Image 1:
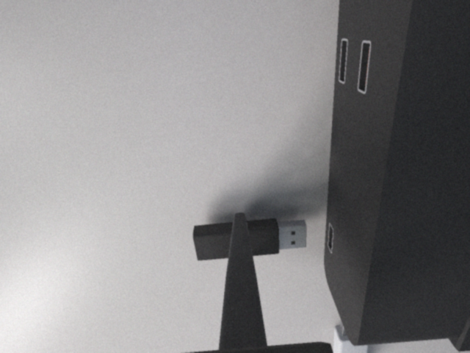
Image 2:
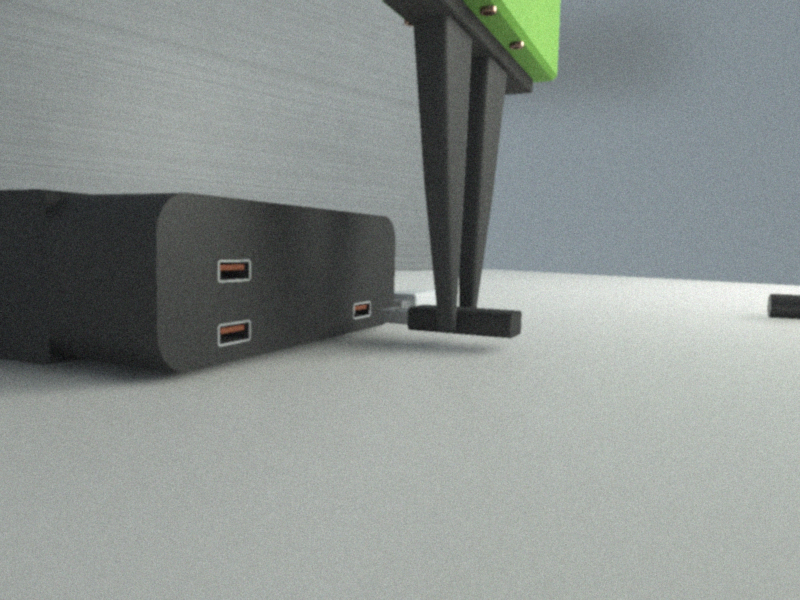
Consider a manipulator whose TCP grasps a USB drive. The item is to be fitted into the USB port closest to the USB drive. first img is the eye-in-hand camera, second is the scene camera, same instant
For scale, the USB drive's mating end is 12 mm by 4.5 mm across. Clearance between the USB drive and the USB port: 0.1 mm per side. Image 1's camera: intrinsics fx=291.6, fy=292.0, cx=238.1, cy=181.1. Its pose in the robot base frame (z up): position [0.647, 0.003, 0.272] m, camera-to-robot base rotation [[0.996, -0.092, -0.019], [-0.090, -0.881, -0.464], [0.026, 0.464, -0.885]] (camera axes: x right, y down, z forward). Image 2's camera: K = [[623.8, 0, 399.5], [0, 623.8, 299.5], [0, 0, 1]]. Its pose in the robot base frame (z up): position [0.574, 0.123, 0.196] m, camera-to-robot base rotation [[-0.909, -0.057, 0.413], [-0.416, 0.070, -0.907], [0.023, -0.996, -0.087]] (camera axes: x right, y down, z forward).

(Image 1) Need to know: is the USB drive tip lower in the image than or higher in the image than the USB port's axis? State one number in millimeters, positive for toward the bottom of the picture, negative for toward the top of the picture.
-2.9

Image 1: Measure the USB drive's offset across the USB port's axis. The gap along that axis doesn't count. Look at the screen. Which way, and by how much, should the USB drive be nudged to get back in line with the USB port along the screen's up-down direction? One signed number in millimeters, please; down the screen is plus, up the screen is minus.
+2.9 mm

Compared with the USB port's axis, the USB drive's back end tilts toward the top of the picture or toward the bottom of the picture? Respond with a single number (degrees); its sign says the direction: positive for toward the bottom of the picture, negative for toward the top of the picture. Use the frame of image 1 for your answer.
0
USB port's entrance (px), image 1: (330, 238)
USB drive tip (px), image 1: (305, 233)
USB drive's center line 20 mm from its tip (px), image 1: (259, 237)
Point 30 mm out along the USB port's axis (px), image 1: (262, 244)
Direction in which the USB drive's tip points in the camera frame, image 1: [1.00, -0.09, -0.02]
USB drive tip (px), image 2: (384, 314)
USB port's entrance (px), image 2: (362, 310)
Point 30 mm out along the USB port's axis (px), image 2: (437, 315)
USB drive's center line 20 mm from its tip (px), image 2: (436, 318)
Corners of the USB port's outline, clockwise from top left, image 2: (354, 304), (369, 302), (369, 314), (354, 317)
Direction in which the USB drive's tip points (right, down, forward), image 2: [-0.91, -0.06, 0.41]
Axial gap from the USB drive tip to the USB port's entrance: 11.0 mm
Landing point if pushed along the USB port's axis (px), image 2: (357, 312)
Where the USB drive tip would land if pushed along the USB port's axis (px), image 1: (330, 231)

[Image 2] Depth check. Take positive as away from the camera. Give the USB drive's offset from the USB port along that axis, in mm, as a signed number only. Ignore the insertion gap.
-3.2

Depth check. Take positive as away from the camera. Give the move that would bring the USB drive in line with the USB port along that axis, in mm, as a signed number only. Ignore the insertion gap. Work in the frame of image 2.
+3.2
